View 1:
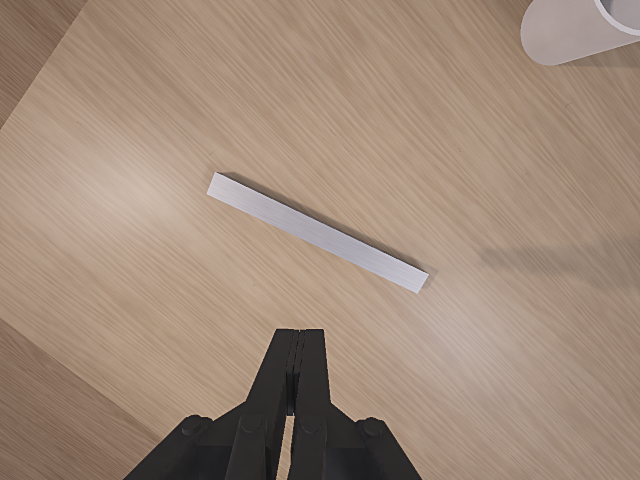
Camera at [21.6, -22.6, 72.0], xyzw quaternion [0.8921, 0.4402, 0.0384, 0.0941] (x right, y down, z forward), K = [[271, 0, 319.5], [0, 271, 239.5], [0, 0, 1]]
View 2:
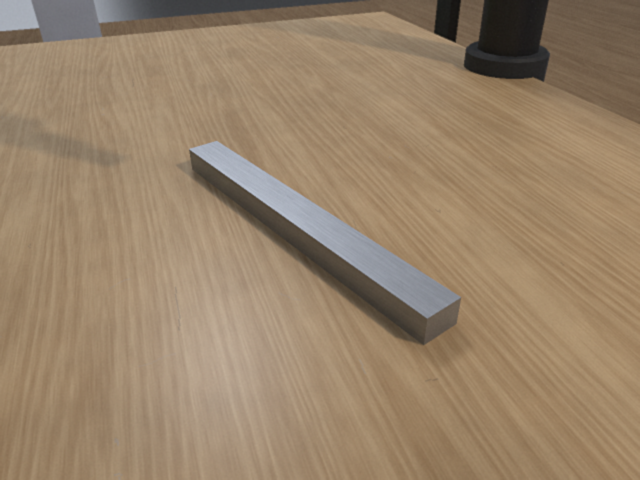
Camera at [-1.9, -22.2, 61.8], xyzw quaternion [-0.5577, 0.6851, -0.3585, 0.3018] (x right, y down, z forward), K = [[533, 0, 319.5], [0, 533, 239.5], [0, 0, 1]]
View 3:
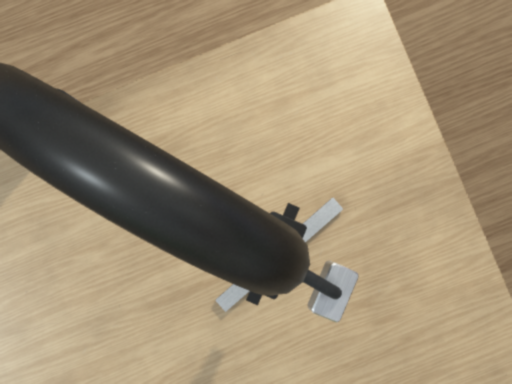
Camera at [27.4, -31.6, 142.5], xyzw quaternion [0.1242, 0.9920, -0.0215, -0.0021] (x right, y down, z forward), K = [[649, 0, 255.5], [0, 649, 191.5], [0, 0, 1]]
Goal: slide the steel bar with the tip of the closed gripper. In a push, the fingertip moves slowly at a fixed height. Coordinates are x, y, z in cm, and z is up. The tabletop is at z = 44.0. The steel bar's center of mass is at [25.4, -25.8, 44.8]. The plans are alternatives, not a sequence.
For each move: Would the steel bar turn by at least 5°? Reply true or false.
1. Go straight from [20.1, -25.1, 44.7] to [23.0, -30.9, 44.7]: true
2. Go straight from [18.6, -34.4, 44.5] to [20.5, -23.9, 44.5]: true
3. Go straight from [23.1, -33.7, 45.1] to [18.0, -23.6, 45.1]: true
